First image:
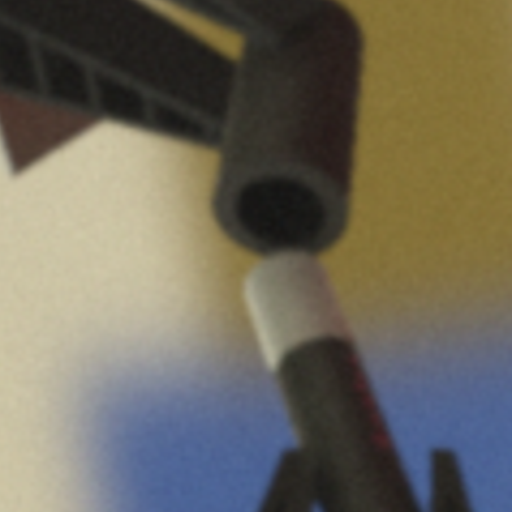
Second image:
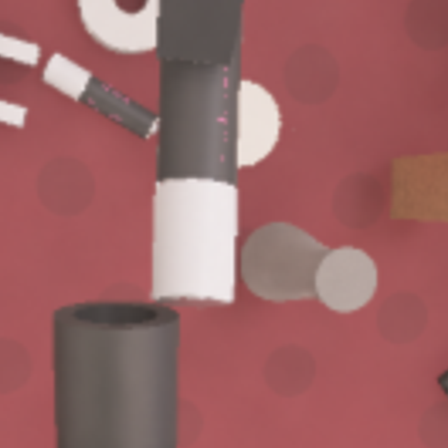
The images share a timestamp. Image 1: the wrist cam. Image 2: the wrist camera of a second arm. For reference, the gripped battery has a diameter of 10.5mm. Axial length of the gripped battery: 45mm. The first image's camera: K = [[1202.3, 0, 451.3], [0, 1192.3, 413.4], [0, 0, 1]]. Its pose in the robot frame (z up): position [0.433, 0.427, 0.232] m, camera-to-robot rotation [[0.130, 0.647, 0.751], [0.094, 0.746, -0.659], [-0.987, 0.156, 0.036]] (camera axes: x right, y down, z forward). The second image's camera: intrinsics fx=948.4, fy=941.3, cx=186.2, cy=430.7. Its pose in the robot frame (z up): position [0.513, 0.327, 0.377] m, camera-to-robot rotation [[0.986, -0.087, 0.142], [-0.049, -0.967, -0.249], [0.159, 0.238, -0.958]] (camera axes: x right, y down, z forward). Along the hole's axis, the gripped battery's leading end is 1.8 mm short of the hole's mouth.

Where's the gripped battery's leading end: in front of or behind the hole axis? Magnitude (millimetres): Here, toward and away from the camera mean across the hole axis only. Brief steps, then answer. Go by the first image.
The first image: leading end at (284, 279), hole at (280, 211)
The second image: leading end at (192, 302), hole at (115, 314)
Let g be the gap along the axis, d the offset away from the first image's camera, and s the offset to the right in the first image
s ≈ 1.6 mm
In the first image it looks 8.3 mm out along the axis: 0.69 g + 0.73 d - 0.01 s = 8.3
In the second image it looks 1.6 mm out along the axis: 0.97 g - 0.06 d + 0.22 s = 1.6
Solving: g = 1.9 mm, d = 9.6 mm
Answer: 9.6 mm behind
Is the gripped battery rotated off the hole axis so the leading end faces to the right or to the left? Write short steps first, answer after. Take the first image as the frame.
Leading end at (284, 279)
30 mm back along its center line: (354, 465)
If it were straight, that would be at (259, 474)
The difference has a component of 93.0 px to the right
At about 9.05 px/mm, that's 93.0 / 9.05 = 10.3 mm
Its back end leans asin(10.3 / 30) = 20° that way, so its leading end points to the left
Answer: left
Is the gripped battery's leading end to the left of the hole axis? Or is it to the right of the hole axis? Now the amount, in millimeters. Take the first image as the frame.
1.6 mm right
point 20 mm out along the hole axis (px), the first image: (263, 336)
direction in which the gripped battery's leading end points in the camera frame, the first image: [-0.34, -0.76, 0.55]
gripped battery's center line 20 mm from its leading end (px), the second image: (197, 149)
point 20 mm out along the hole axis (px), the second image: (114, 155)
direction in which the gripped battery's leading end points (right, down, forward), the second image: [-0.03, 1.00, 0.00]
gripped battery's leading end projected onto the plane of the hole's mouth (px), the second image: (191, 315)
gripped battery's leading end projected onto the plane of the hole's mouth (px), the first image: (286, 269)
